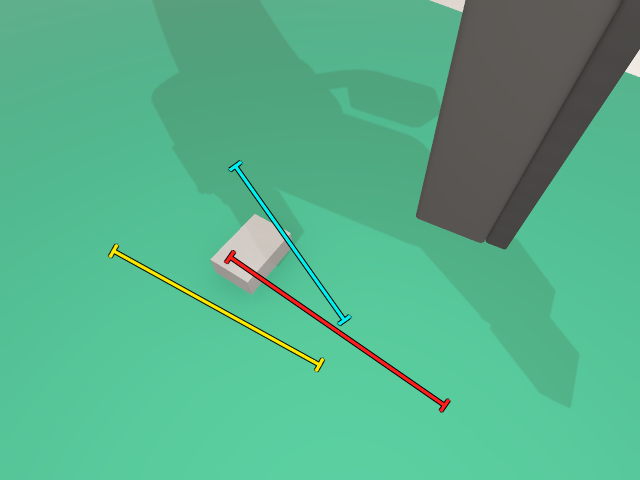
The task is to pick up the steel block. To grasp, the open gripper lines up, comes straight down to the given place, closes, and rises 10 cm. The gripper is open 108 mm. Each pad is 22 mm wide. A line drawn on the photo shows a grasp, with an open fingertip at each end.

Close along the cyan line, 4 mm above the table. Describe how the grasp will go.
It's held firmly, and lifts cleanly.

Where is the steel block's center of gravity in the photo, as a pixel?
(253, 252)
